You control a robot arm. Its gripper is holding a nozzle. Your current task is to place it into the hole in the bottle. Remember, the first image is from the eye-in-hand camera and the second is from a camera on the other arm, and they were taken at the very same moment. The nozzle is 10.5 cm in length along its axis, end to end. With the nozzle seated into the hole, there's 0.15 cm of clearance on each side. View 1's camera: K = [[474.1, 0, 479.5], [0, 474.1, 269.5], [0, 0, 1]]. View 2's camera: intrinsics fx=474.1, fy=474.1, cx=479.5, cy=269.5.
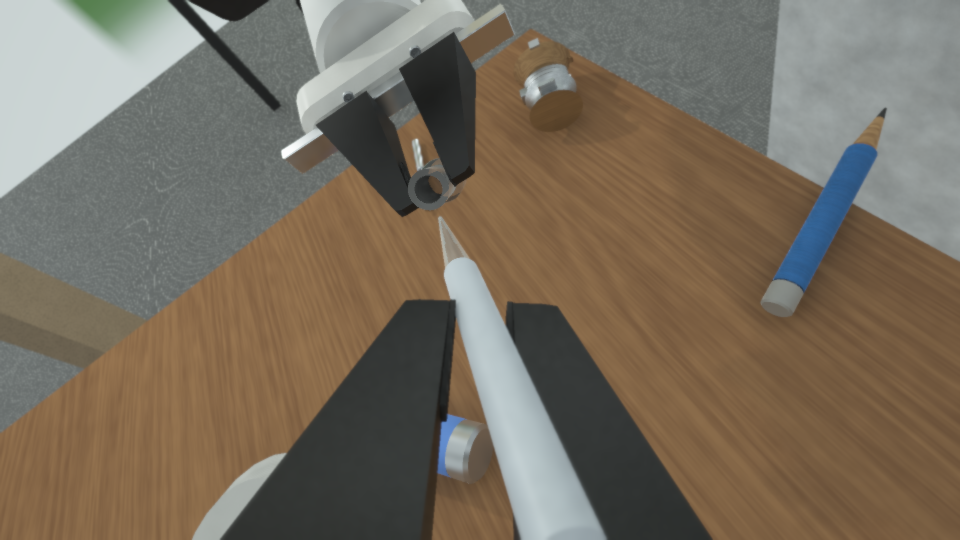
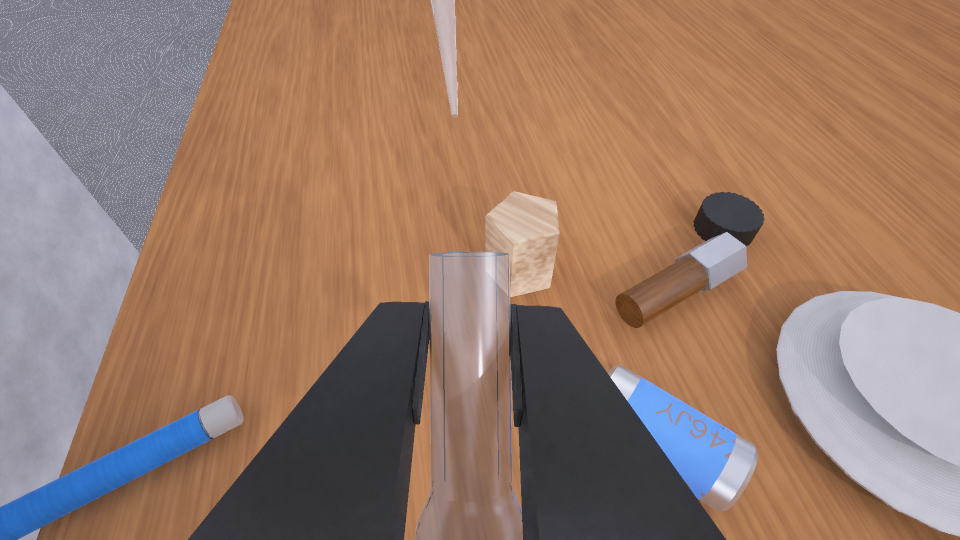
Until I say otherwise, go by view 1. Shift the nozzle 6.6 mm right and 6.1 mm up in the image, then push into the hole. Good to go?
No. That move goes the wrong way. Tilt the nozzle's back end 11.6° left and 9.3° up in the image, pivoting on its tip. Shift the nozzle 6.6 mm left and 6.1 mm up in the image. Then slide it straight in.
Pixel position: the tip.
[440, 218]
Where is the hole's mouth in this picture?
[428, 189]
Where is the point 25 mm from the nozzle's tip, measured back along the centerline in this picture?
[452, 249]
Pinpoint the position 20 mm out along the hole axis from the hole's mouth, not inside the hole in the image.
[420, 194]
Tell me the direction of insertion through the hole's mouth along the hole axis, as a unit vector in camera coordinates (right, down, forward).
[0.01, -0.24, 0.97]
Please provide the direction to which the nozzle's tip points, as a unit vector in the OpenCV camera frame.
[-0.19, -0.39, 0.90]
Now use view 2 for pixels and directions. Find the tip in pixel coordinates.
[455, 115]
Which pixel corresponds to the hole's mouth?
[469, 254]
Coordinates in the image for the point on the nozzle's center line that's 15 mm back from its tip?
[448, 52]
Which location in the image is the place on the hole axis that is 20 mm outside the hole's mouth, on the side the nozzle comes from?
[468, 142]
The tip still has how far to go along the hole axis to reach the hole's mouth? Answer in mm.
27.8 mm
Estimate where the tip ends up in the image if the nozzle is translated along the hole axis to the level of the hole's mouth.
[456, 257]
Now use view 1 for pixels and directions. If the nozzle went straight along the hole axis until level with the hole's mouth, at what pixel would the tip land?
[448, 207]
